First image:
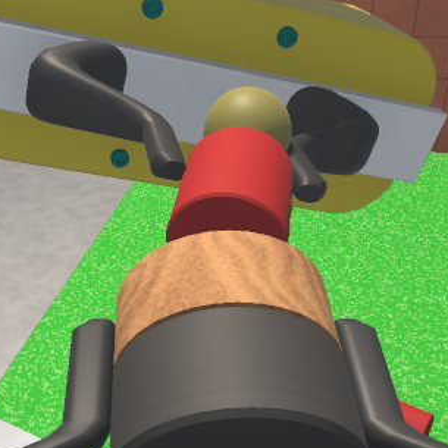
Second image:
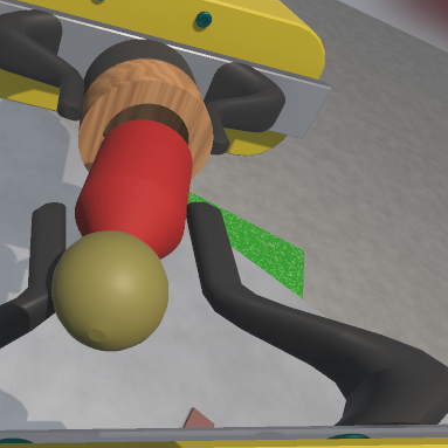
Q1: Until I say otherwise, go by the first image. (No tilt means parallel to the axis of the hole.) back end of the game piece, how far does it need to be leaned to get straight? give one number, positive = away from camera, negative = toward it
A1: -6°
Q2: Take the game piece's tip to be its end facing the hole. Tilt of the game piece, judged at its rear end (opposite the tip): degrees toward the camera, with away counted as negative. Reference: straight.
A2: -6°
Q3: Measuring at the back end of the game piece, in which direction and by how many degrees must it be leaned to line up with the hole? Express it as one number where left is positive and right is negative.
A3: +11°
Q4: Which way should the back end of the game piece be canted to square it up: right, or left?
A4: It should be canted left.
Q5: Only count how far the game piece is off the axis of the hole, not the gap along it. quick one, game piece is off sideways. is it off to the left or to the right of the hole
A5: to the right
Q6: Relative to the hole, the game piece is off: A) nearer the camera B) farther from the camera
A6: A
